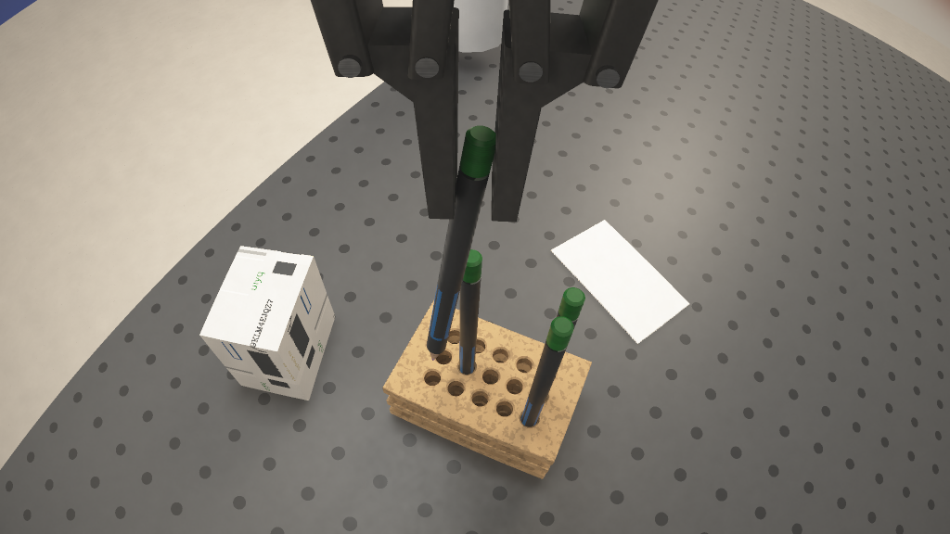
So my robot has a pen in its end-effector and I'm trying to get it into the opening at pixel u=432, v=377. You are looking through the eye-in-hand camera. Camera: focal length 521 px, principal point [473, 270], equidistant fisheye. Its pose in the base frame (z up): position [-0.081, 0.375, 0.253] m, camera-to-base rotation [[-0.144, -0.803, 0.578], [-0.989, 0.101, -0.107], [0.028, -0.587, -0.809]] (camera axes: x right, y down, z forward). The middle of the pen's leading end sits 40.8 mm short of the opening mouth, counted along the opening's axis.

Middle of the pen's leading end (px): [433, 359]
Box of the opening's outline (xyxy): [424, 370, 440, 385]
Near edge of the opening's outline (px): [433, 385]
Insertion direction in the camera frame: [-0.03, 0.59, 0.81]
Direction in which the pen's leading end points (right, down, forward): [-0.16, 0.58, 0.80]
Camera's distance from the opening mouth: 26.4 cm
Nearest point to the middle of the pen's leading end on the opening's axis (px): [428, 339]
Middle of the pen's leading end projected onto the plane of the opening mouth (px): [436, 395]
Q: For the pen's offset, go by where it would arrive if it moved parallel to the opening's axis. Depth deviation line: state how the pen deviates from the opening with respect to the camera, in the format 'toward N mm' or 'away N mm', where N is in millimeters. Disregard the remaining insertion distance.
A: toward 10.2 mm
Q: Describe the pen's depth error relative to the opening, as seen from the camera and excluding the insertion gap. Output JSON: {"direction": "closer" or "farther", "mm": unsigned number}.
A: {"direction": "closer", "mm": 10.2}
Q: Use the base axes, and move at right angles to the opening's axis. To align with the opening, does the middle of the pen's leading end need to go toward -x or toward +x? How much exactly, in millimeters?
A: 10.2 mm +x
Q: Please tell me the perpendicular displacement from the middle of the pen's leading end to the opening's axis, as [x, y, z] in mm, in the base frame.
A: [10.2, 1.0, 0.0]
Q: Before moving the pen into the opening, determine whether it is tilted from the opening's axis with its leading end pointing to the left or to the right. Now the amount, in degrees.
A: 7.5 degrees left
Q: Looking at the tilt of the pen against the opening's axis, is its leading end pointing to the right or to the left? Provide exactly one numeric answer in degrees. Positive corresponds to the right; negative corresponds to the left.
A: -7.5
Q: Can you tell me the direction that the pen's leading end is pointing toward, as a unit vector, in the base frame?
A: [0.02, 0.13, -0.99]
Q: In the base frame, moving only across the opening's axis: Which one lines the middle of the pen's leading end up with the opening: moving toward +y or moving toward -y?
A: +y
